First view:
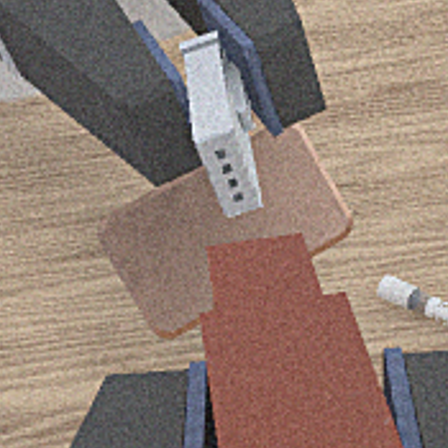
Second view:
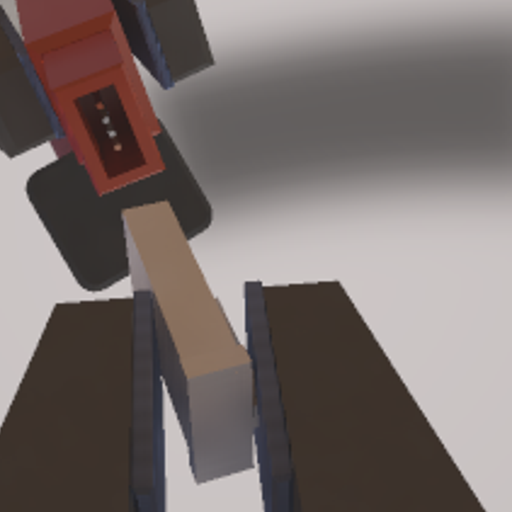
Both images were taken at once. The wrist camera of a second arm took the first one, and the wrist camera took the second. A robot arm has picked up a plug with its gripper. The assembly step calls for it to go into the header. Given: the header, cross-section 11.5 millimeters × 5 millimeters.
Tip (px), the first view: [229, 176]
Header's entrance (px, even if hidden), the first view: [260, 303]
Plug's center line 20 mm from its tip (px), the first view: [216, 92]
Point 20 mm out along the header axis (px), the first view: [234, 197]
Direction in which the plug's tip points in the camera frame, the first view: [0.16, 0.62, -0.77]
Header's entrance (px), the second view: [111, 133]
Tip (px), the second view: [149, 248]
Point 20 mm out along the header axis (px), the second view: [142, 225]
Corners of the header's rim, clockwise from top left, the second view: [72, 99], [114, 83], [146, 164], [108, 179]
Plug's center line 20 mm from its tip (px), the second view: [208, 391]
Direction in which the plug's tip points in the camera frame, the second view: [-0.31, -0.55, 0.77]
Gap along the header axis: 2.1 cm
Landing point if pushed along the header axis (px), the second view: [115, 150]
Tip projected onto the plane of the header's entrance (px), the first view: [255, 283]
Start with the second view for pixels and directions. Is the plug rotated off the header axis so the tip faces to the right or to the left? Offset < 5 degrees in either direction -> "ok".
ok
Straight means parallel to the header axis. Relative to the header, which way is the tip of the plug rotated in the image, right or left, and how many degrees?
Left, 2 degrees
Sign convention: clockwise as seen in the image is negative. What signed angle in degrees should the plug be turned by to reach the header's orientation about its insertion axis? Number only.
14
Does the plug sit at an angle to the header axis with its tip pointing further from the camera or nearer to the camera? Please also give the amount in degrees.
Nearer, 3 degrees
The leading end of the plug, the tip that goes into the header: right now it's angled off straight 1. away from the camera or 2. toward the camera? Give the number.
2
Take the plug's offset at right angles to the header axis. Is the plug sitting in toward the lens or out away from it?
out
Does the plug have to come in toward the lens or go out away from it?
in
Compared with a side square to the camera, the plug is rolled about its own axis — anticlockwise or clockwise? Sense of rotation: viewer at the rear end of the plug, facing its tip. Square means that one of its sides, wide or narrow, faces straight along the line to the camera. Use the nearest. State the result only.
Clockwise
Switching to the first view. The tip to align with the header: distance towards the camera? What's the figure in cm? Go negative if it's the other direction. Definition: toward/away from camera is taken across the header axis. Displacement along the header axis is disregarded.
-0.2
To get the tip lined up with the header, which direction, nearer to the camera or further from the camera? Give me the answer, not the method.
Further
